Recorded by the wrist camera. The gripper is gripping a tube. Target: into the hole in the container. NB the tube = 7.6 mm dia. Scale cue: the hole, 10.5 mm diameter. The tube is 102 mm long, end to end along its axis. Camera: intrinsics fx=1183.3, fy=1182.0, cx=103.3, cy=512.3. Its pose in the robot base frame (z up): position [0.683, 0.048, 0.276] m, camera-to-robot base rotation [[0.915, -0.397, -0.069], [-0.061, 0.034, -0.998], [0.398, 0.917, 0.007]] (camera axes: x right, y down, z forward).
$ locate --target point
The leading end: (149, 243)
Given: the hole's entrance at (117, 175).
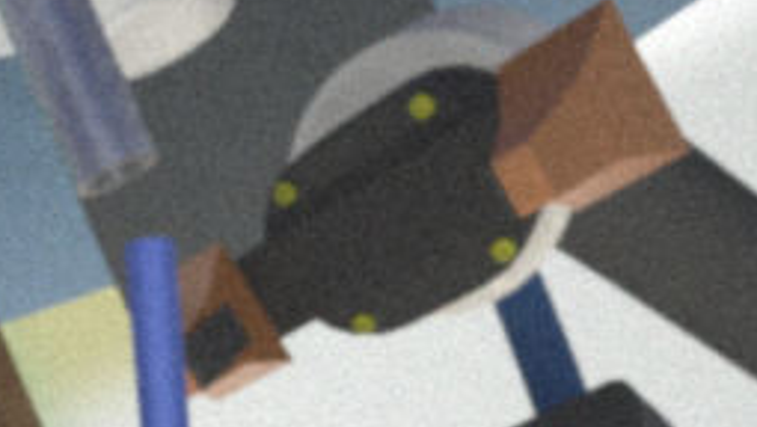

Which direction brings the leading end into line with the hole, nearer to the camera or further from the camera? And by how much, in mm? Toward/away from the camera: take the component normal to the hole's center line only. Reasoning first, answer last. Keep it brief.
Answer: Leading end at (149, 243), hole at (117, 175)
Gap along the axis ≈ 13.0 mm
Pushed straight in, it lands at (114, 163)
Its miss has a component of 11.1 px nearer to the camera
Scale that way ≈ 1.66 px/mm
Offset = 11.1 / 1.66 = 6.7 mm
Answer: 6.7 mm further
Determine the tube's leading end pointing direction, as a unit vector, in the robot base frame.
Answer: [0.32, -0.01, -0.95]
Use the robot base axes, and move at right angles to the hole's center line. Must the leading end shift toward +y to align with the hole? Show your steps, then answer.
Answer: Move to the right ≈ -0.4 mm, along [1.00, 0.06, 0.00]
Move further from the camera ≈ 6.7 mm, along [0.06, -1.00, 0.00]
y: -0.4 × 0.06 + 6.7 × -1.0 = -6.7 mm
Answer: no
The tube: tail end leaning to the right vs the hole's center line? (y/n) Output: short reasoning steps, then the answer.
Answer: Leading end at (149, 243)
20 mm back along its center line: (160, 376)
If it were straight, that would be at (202, 366)
The difference has a component of 42.8 px to the left
At about 6.71 px/mm, that's 42.8 / 6.71 = 6.4 mm
Its tail end leans asin(6.4 / 20) = 19° that way, so its leading end points to the right
Answer: no
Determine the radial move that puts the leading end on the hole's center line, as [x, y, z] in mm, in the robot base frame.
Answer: [0.0, -6.7, 0.0]
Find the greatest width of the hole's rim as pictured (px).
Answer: 68
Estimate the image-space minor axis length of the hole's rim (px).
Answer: 17
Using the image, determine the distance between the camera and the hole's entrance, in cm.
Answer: 19.1 cm
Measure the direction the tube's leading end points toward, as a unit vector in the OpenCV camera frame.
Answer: [-0.08, -1.00, -0.02]
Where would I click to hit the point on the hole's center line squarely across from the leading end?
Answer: (150, 251)
